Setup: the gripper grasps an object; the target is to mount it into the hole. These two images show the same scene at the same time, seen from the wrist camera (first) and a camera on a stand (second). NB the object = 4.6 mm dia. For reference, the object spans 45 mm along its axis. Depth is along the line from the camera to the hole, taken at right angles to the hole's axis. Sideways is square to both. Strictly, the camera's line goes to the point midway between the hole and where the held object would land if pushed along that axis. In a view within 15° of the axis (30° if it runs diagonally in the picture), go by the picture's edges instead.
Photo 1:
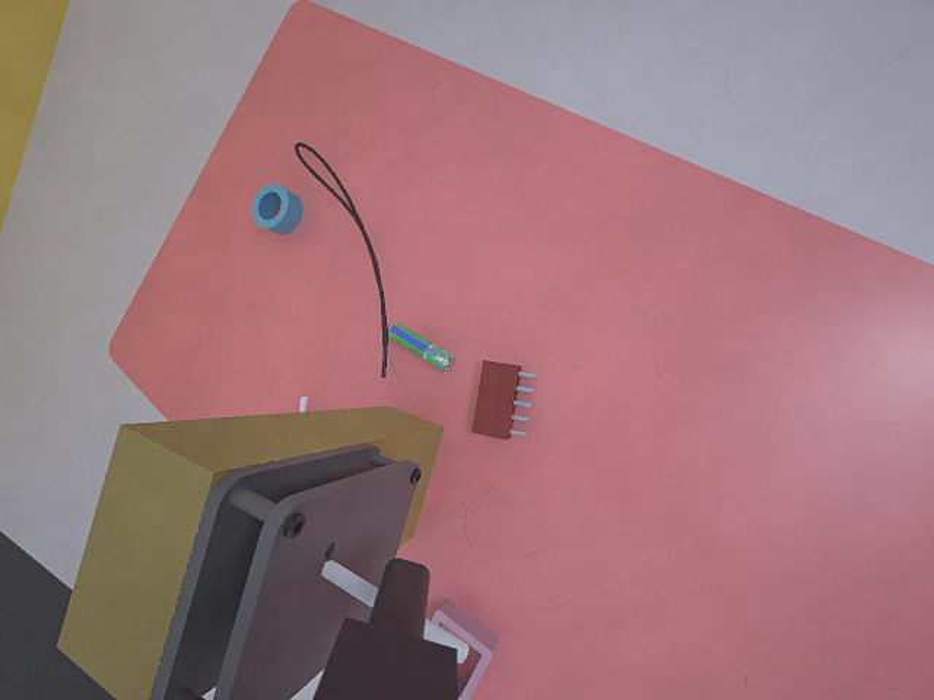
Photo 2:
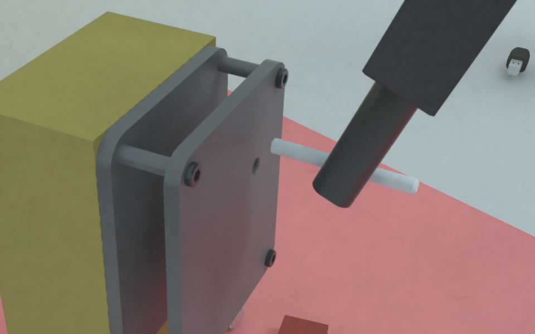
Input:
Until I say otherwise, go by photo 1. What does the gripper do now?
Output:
Tilt the object's tail end 2.6° up in the image, pivoting on its tip. Shift the object 4.4 mm up in the image and 7.7 mm farther from the camera. Then push it straight in.
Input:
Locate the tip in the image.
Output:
(325, 566)
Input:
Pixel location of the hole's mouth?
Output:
(331, 550)
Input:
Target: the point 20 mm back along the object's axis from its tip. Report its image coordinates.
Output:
(383, 603)
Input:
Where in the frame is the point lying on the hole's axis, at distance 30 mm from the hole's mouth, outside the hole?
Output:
(416, 595)
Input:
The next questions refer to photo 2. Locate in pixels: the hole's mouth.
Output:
(256, 165)
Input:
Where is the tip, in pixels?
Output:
(271, 144)
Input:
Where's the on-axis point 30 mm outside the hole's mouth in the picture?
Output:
(349, 192)
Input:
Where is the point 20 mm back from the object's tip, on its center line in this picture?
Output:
(334, 163)
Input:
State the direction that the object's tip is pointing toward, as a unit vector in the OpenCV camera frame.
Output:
[-0.90, -0.27, 0.35]
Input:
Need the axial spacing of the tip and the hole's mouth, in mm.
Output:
4.6
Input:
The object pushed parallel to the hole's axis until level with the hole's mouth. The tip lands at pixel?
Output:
(257, 140)
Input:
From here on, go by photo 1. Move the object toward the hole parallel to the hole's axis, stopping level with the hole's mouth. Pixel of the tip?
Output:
(312, 559)
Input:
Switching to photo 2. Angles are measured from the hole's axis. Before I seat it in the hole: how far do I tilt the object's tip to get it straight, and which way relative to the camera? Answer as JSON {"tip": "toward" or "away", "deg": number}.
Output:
{"tip": "toward", "deg": 2.5}
